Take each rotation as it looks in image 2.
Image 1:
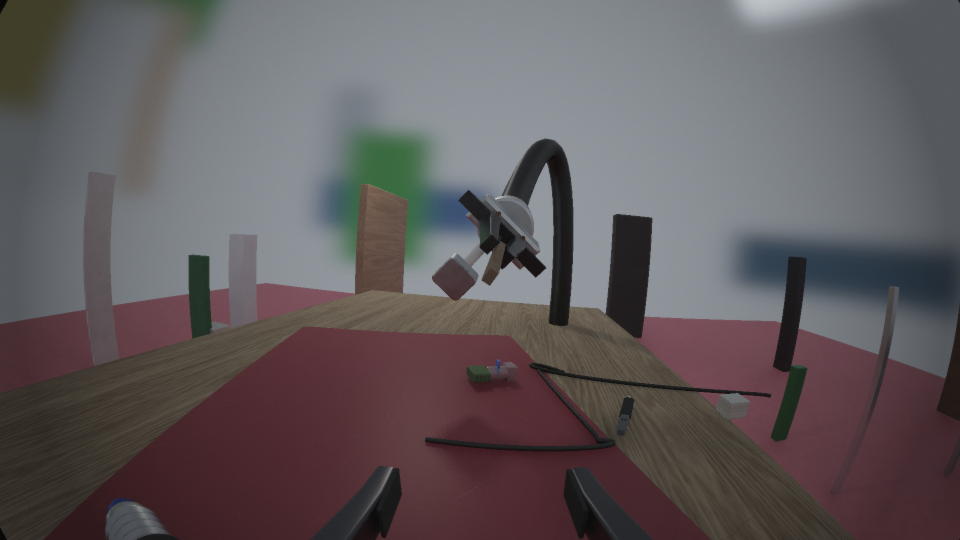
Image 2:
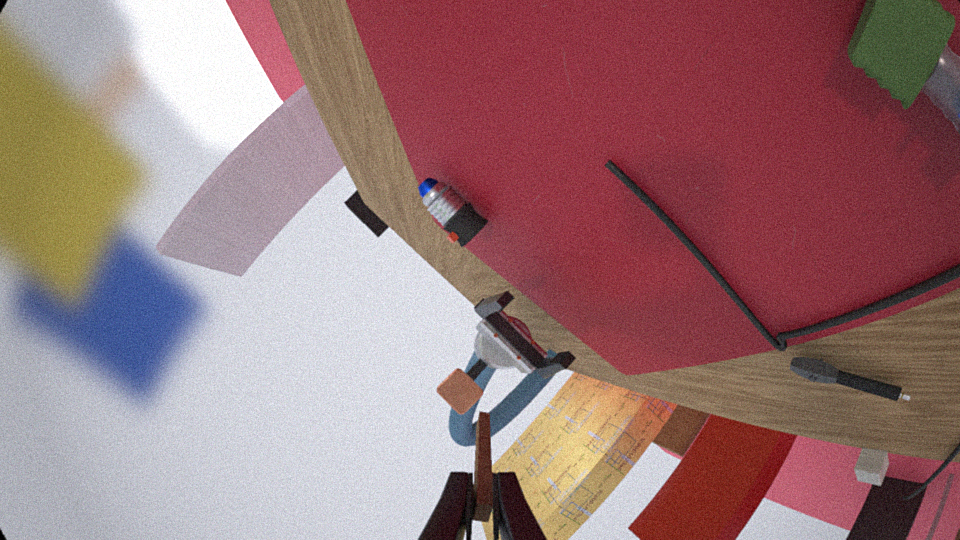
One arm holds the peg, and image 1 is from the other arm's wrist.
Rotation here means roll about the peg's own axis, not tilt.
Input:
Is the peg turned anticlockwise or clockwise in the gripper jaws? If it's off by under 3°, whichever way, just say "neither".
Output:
clockwise
